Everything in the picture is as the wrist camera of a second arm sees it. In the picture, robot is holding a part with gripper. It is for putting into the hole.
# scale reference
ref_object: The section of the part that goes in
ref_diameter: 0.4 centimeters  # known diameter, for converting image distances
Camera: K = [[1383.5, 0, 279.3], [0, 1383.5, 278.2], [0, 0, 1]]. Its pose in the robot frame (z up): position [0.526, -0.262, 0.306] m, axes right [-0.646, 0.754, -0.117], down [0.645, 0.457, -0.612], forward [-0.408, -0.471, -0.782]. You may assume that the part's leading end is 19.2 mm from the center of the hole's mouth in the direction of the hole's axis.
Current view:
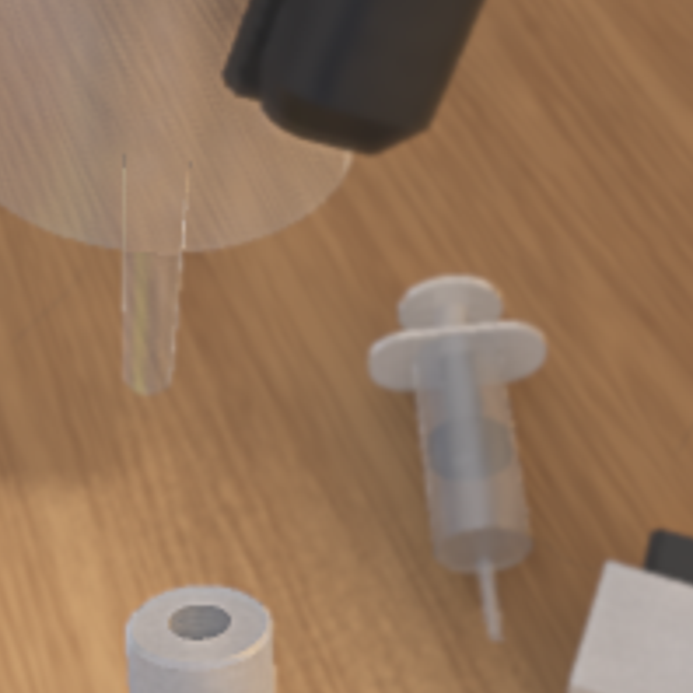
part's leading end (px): (147, 377)
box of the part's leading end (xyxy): [124, 360, 171, 394]
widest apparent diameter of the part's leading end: 47 px
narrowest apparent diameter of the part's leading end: 35 px
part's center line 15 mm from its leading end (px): (154, 204)
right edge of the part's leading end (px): (171, 377)
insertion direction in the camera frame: [0.01, 0.95, 0.32]
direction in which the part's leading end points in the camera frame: [-0.09, 0.73, 0.68]
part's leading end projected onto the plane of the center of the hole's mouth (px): (159, 625)
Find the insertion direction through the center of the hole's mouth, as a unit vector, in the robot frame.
[0.47, 0.29, -0.83]
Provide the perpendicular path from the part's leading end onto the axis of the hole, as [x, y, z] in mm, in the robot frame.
[-2.1, 1.8, -0.5]
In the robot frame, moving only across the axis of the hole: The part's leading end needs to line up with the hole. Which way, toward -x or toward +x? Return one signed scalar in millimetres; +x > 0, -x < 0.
-2.1
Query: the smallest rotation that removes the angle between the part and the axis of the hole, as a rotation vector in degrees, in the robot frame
[19, -14, 6]
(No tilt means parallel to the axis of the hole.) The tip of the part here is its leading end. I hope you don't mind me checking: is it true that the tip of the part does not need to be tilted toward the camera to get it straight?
No
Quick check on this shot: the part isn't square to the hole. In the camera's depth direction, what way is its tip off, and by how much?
Away from the camera, 24.3°
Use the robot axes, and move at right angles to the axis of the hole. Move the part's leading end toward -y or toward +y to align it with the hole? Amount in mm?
+y, 1.8 mm
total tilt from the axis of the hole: 24.6°
